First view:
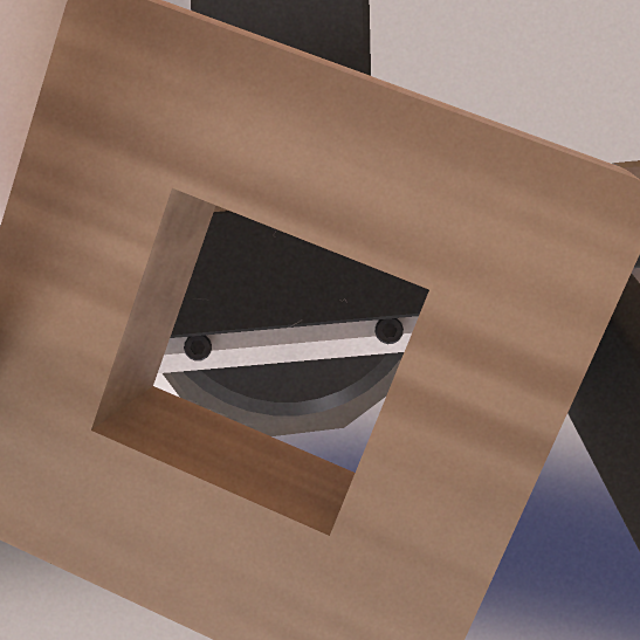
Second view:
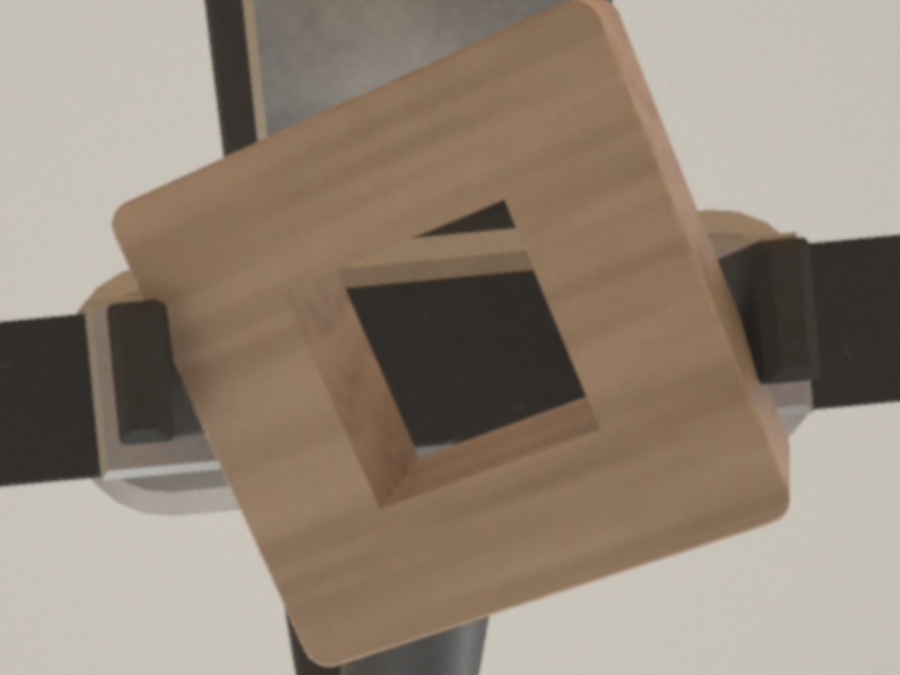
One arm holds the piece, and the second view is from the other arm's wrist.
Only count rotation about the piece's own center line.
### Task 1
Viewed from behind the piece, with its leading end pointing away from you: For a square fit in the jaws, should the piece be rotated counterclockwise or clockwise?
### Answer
counterclockwise
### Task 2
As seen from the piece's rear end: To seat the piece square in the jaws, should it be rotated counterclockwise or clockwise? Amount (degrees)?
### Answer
counterclockwise, 19 degrees
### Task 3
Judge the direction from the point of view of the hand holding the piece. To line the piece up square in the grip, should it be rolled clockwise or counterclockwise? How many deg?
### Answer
counterclockwise, 19 degrees
